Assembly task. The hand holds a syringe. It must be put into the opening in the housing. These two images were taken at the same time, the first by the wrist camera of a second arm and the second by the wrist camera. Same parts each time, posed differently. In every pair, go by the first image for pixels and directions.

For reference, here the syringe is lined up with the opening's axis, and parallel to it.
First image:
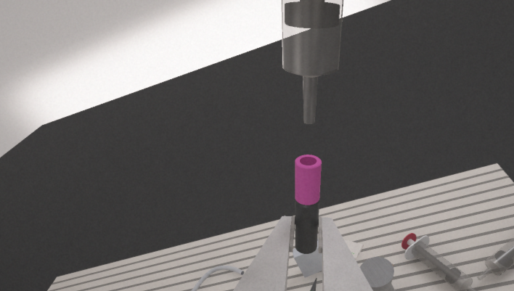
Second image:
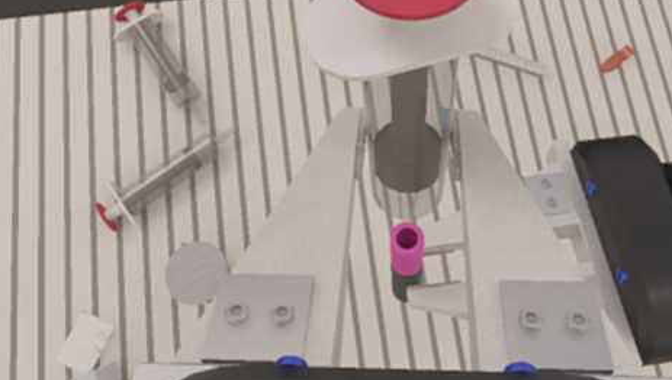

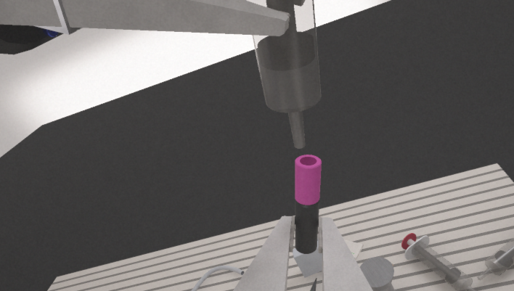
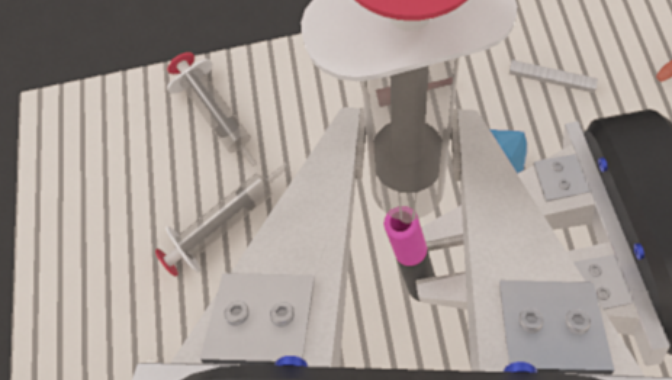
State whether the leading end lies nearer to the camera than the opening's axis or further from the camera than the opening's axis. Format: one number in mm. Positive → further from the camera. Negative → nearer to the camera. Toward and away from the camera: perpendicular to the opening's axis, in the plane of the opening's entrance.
-3

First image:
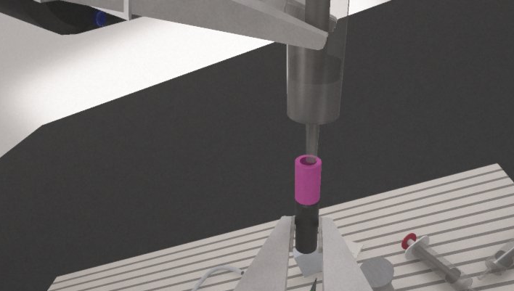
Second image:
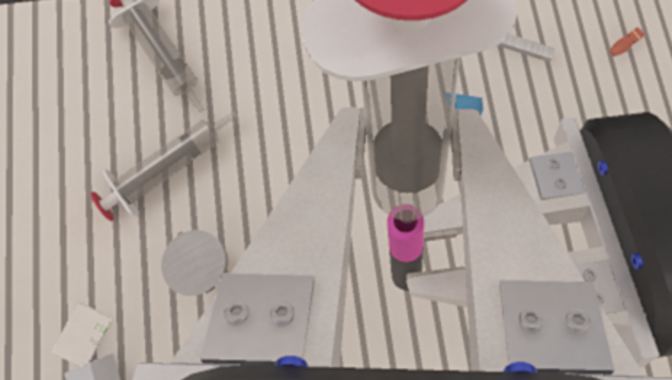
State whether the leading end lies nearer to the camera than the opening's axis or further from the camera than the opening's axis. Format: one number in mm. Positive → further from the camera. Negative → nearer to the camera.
-1

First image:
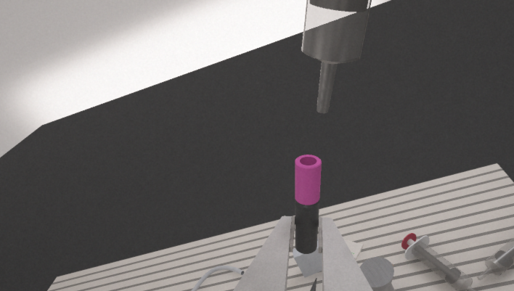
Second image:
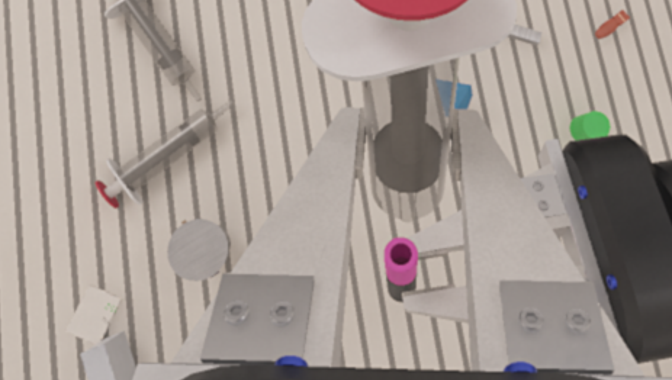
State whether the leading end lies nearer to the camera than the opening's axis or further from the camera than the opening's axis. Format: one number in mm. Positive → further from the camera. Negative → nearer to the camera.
-3

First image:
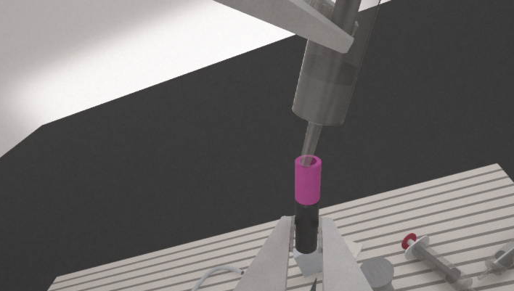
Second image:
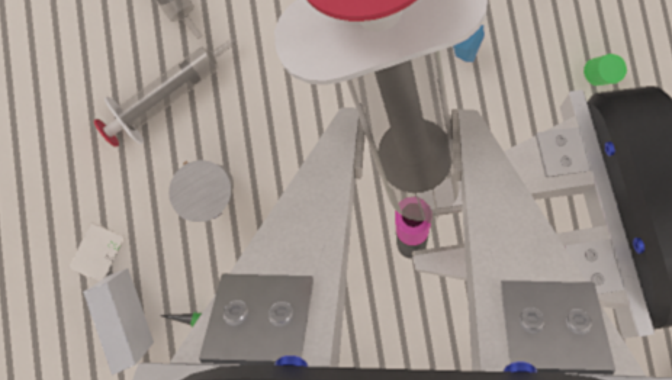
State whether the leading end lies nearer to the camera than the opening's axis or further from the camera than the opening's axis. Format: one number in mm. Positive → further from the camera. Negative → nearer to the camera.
-5

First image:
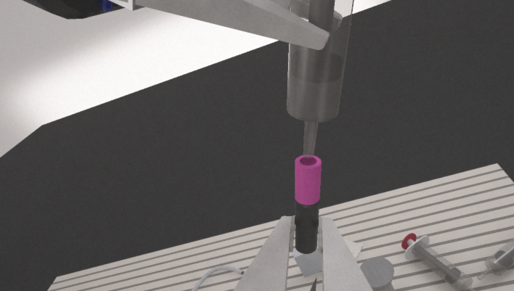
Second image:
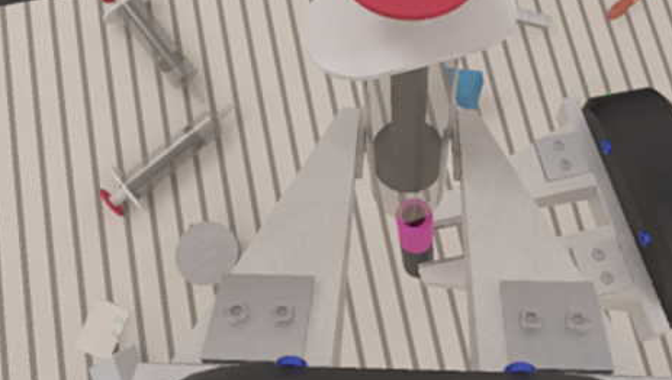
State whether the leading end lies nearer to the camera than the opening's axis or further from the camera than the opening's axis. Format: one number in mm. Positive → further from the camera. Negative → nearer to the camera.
2
